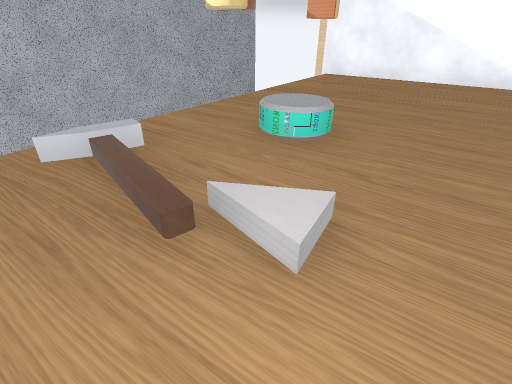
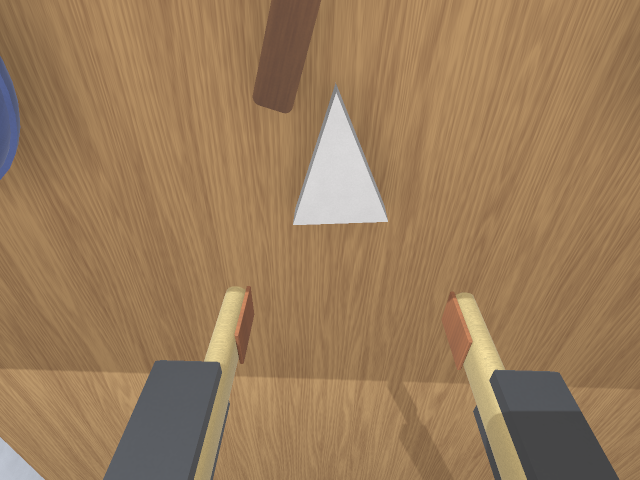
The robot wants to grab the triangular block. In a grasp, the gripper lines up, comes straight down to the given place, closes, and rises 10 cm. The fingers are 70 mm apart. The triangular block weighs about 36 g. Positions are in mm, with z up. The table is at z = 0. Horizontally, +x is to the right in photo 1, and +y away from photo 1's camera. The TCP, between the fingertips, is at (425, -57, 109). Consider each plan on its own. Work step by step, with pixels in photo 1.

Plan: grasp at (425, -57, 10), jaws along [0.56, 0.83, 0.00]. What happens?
Open fingertips: (240, 243) and (302, 188)
Their height above the table: 10 mm
Way in: clear.
The fingers overlap it by 8 mm from their tips.
Width at the pads: 42 mm
Once gripped, the pads press on it about 20° from head-on.
Weight: about 36 g
Center of mass: (276, 215), 2 mm horizontally from the middle of where it's gripped
The pads can hold that.
Answer: It's held firmly, and lifts cleanly.

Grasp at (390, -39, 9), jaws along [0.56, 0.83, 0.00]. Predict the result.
Open fingertips: (178, 223) and (250, 177)
Their height above the table: 9 mm
Way in: a finger hits the hammer at (174, 211).
Answer: A finger hits the hammer on the way in.
